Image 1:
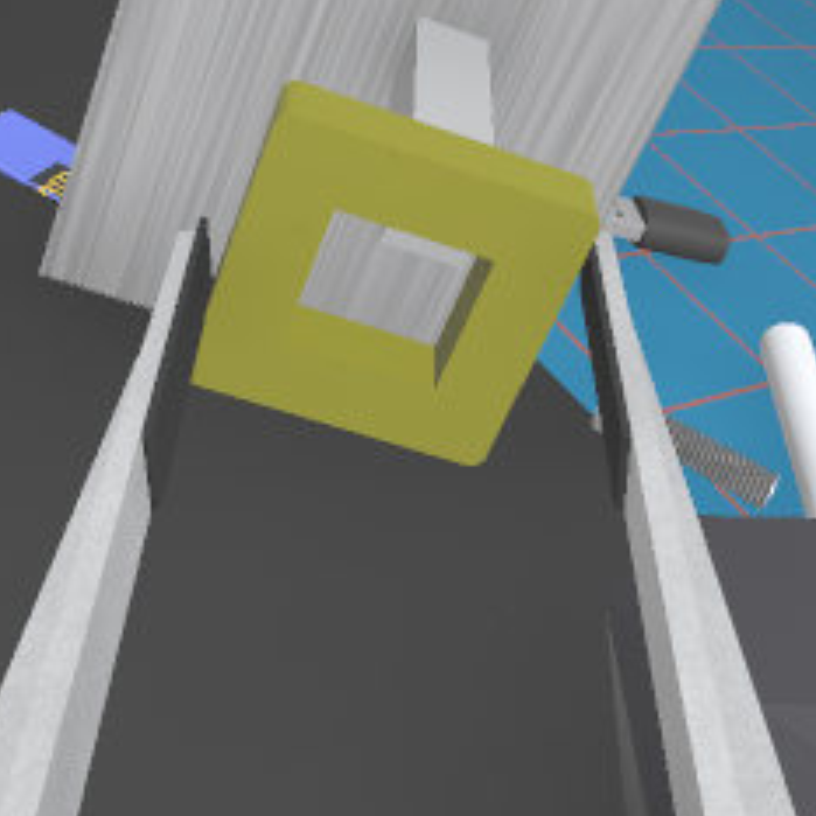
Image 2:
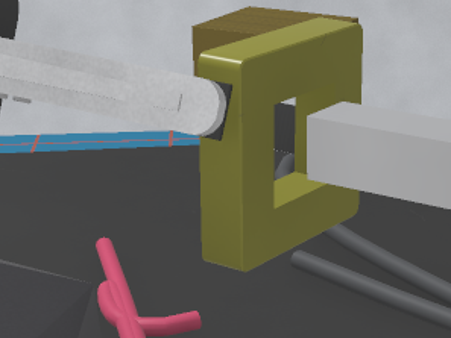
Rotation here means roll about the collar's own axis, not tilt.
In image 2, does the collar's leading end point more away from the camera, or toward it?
Toward
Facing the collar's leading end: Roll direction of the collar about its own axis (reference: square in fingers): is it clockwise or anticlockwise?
Anticlockwise
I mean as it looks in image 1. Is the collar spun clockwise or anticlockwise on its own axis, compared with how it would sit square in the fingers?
Clockwise
